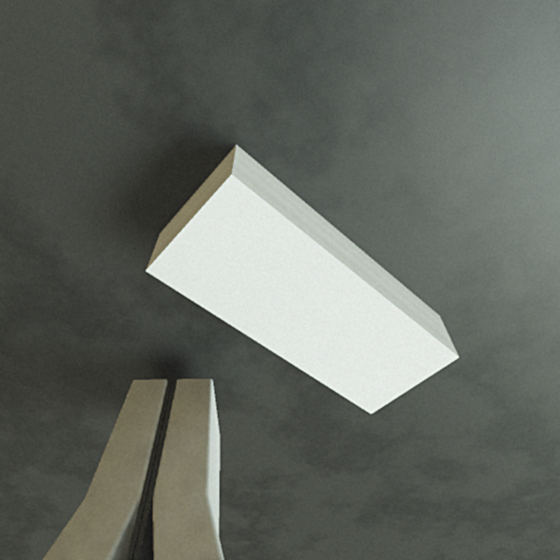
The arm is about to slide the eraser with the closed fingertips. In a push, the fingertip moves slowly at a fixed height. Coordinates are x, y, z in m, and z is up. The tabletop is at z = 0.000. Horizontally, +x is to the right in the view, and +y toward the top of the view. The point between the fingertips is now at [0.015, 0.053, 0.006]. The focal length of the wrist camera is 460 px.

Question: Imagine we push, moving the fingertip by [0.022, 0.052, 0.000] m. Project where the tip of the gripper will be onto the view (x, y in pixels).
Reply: [273, 202]

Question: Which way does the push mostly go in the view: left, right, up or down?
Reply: up

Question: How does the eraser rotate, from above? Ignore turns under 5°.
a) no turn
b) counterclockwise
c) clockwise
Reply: c

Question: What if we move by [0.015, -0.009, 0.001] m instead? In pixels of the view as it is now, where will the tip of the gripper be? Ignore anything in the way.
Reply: [245, 436]

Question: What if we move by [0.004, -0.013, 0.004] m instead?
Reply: [198, 459]
